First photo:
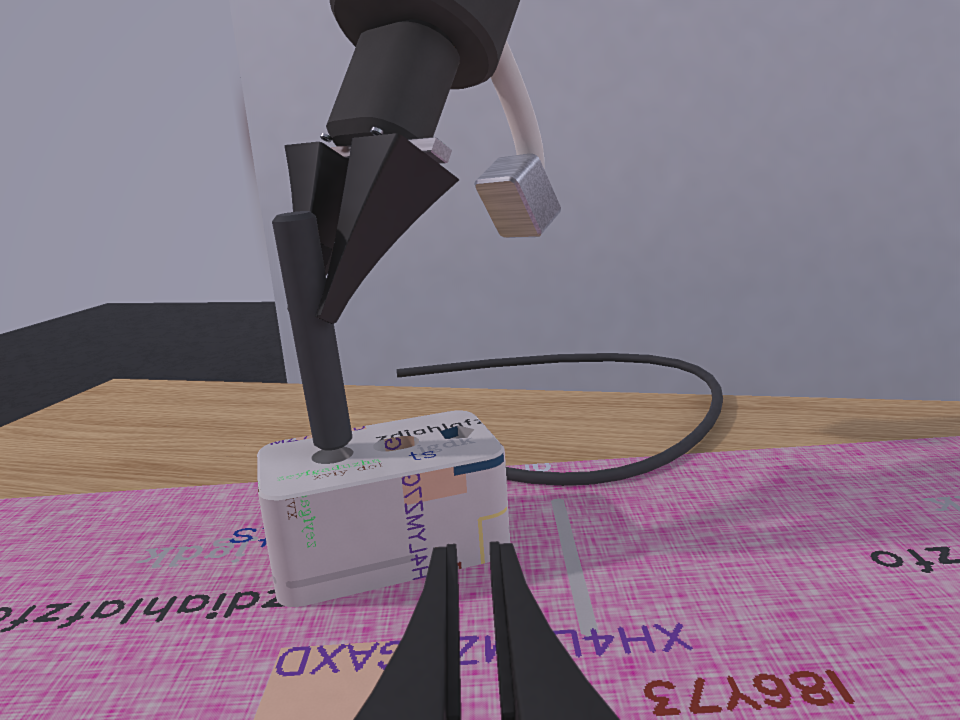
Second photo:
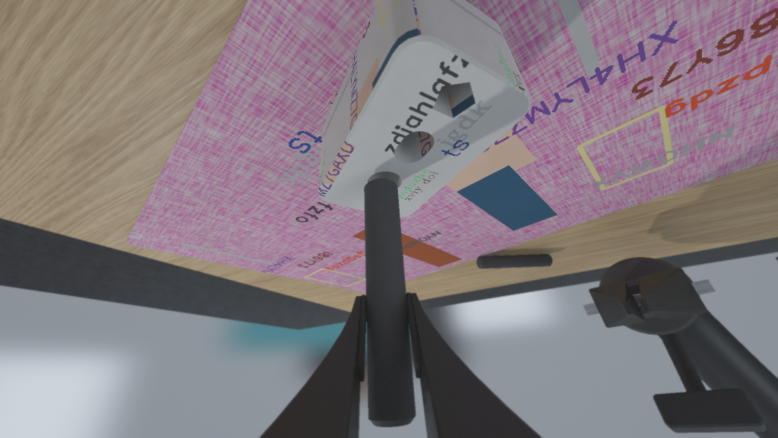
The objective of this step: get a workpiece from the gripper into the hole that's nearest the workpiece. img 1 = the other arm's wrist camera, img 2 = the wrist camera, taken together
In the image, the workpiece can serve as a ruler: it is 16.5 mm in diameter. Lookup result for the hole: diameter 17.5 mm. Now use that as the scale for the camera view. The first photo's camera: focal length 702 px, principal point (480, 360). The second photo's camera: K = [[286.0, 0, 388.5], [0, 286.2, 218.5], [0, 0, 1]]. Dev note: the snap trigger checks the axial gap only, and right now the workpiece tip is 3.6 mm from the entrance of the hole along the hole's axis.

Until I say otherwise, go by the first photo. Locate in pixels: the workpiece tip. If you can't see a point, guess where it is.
(333, 443)
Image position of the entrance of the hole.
(332, 455)
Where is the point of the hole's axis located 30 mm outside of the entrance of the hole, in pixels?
(323, 387)
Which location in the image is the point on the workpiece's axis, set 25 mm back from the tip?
(324, 389)
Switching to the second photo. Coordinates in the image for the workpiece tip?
(380, 185)
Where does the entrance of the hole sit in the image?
(384, 182)
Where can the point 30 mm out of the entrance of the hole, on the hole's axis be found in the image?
(387, 235)
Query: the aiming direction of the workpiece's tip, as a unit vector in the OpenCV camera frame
[-0.05, -0.89, 0.45]
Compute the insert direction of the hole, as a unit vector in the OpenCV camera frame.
[-0.05, -0.87, 0.49]
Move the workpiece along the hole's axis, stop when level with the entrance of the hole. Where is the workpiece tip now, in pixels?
(380, 179)
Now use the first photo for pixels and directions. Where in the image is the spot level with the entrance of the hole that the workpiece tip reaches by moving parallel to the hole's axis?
(334, 451)
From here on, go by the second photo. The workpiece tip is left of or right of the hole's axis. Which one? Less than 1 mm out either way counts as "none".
left
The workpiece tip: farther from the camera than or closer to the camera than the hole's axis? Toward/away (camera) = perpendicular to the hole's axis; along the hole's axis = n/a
closer
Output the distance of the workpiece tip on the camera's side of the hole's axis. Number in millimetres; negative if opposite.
2.7
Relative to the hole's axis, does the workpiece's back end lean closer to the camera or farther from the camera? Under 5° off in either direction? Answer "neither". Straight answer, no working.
neither
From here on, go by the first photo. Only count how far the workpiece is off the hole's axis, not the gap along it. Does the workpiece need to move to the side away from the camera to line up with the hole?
No
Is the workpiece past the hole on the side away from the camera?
Yes
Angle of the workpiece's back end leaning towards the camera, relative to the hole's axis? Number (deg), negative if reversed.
1
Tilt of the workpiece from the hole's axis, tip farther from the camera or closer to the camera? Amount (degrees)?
1° farther
